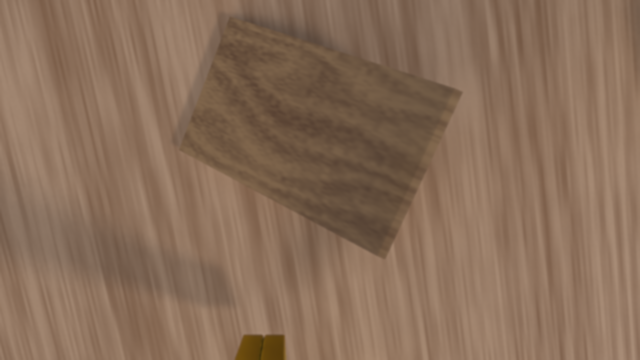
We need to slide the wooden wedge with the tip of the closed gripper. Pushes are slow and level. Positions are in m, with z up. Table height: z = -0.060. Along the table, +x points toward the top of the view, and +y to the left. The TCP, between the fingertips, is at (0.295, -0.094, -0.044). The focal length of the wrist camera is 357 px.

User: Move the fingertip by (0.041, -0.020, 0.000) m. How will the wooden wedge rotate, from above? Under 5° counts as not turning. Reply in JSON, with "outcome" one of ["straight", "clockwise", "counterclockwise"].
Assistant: {"outcome": "counterclockwise"}
